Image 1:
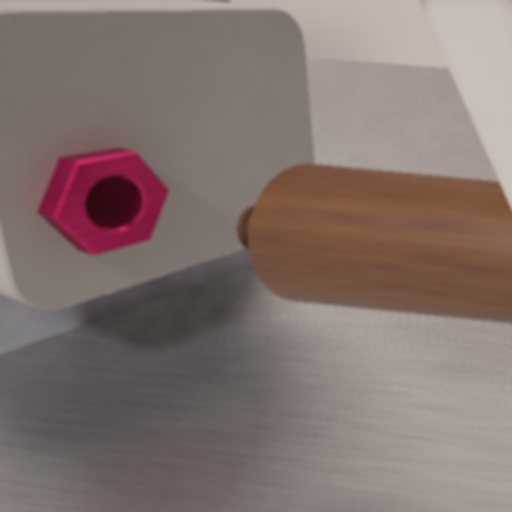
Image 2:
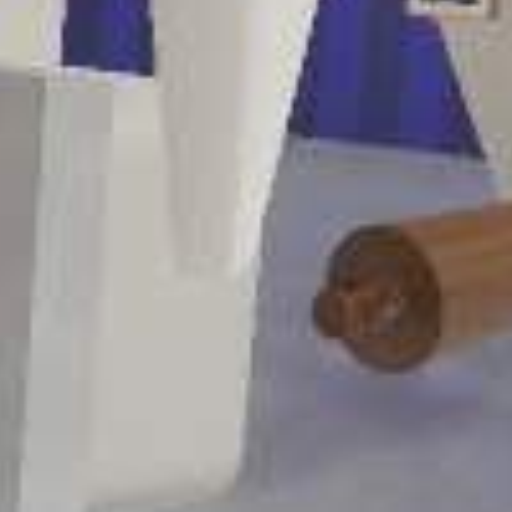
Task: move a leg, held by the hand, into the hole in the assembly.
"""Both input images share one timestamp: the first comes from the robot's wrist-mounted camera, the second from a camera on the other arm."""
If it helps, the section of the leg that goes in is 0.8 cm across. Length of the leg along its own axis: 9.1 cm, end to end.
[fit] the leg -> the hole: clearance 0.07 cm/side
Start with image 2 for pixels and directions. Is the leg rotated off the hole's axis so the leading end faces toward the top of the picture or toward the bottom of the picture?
Down
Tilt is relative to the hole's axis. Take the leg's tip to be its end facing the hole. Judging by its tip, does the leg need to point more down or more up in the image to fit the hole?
up
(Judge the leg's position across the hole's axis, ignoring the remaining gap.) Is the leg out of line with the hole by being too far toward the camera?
No
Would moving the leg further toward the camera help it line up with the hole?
Yes
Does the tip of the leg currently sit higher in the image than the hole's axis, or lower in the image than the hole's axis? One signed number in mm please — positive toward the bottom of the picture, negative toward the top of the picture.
-1.2
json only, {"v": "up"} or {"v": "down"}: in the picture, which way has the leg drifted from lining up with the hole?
{"v": "up"}
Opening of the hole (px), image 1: (116, 203)
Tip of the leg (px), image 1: (256, 227)
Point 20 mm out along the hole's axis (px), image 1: (194, 224)
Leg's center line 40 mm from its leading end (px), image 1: (461, 247)
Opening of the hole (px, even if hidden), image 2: (196, 336)
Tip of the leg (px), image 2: (330, 314)
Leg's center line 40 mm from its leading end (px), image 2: (500, 267)
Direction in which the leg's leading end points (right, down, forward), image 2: [-0.73, 0.16, -0.67]
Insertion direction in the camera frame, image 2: [-0.76, 0.04, -0.65]
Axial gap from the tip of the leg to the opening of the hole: 28.9 mm
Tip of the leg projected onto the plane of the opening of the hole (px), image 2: (174, 329)
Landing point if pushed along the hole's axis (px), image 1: (141, 197)
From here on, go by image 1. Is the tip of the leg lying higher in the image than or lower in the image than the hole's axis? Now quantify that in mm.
Higher, 2.2 mm
